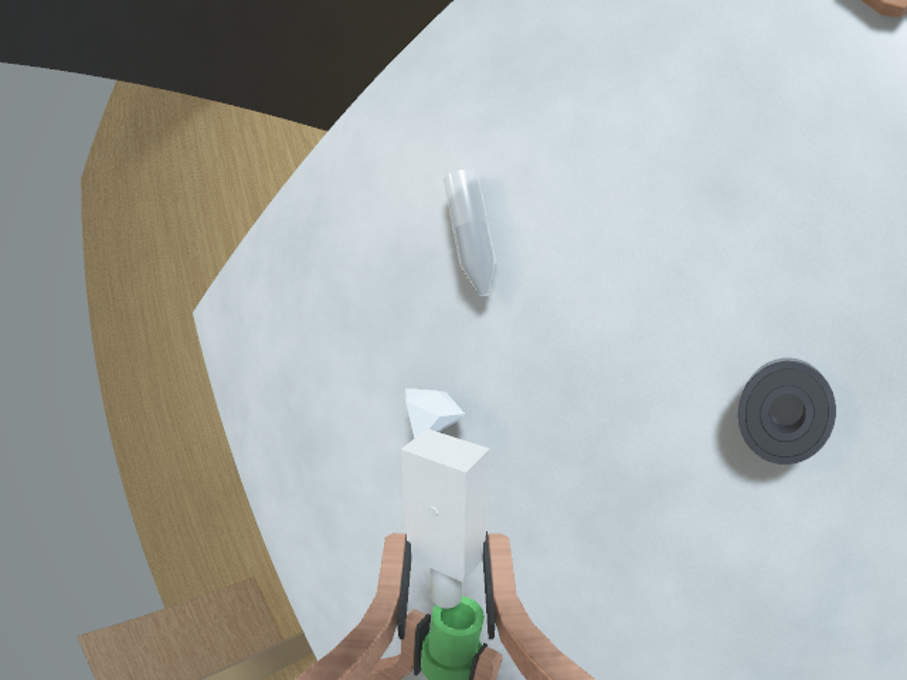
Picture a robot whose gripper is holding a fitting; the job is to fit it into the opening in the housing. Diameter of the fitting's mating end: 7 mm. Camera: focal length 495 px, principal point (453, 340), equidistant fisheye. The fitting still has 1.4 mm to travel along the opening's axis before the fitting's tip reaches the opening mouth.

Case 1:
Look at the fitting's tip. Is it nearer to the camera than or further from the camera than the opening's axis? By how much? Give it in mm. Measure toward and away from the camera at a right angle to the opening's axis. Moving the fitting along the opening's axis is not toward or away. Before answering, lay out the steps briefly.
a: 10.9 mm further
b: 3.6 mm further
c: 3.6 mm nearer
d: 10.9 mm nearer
Leading end at (446, 597), opening at (458, 615)
Gap along the axis ≈ 1.4 mm
Pushed straight in, it lands at (446, 601)
Its miss has a component of 12.1 px further from the camera
Scale that way ≈ 3.37 px/mm
Offset = 12.1 / 3.37 = 3.6 mm
So: b
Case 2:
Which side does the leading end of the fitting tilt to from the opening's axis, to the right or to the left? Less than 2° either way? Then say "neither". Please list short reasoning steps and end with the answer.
Leading end at (446, 597)
30 mm back along its center line: (445, 498)
If it were straight, that would be at (459, 503)
The difference has a component of 14.6 px to the left
At about 5.22 px/mm, that's 14.6 / 5.22 = 2.8 mm
Its back end leans asin(2.8 / 30) = 5° that way, so its leading end points to the right
So: Right
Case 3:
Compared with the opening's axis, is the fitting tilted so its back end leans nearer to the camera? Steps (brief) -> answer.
If it were straight, the fitting would be seen about 38° from end-on
It's seen about 40° from end-on
Its back end leans 40 - 38 = 2° further from the camera, so its leading end points nearer to the camera
So: No
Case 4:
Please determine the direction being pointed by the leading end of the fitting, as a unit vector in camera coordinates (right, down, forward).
[0.00, 0.94, 0.35]
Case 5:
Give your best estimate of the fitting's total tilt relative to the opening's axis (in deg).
6°
